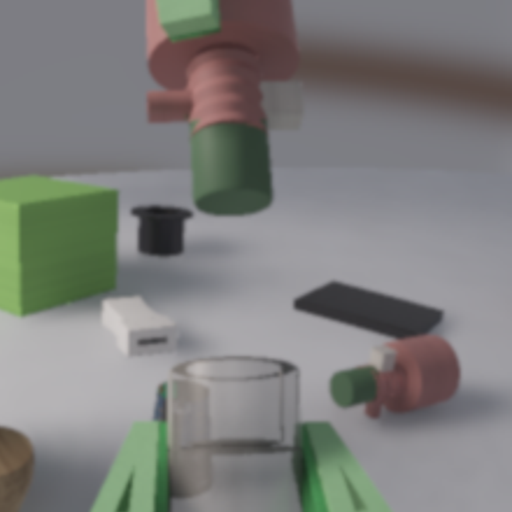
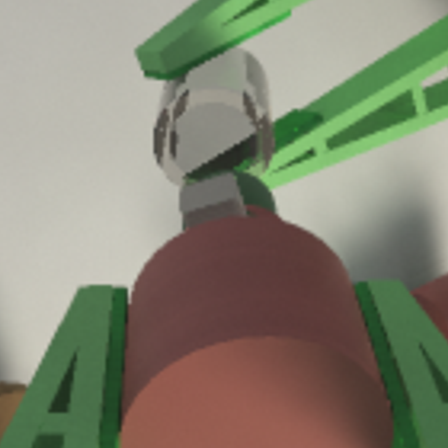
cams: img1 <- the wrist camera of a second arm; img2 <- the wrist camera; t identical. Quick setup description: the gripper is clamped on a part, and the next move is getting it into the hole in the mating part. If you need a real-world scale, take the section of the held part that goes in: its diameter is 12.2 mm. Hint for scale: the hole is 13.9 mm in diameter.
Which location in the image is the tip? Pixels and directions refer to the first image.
(233, 203)

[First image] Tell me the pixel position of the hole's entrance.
(233, 369)

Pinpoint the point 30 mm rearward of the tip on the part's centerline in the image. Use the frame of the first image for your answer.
(222, 40)

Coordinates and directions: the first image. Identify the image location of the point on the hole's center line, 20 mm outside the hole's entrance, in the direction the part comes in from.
(230, 240)

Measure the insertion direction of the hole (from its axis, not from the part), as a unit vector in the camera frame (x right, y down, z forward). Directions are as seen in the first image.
[0.00, 0.99, -0.15]

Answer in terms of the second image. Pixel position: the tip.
(229, 210)

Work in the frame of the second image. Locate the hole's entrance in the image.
(213, 144)

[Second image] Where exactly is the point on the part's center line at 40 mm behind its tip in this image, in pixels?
(252, 404)

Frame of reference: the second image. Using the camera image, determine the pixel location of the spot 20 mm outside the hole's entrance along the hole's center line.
(210, 201)

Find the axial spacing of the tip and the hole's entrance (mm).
25 mm

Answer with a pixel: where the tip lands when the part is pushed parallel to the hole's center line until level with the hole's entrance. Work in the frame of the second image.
(230, 137)

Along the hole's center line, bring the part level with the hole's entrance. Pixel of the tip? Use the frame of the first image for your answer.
(237, 365)

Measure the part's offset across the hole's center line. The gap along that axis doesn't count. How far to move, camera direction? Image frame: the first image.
3 mm away from the camera.

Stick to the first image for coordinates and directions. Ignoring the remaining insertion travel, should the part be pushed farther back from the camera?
Yes.

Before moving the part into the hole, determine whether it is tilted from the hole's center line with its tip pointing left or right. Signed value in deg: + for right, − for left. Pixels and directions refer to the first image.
1

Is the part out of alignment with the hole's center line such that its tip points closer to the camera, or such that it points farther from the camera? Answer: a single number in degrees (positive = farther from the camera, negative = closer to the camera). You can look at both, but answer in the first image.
4
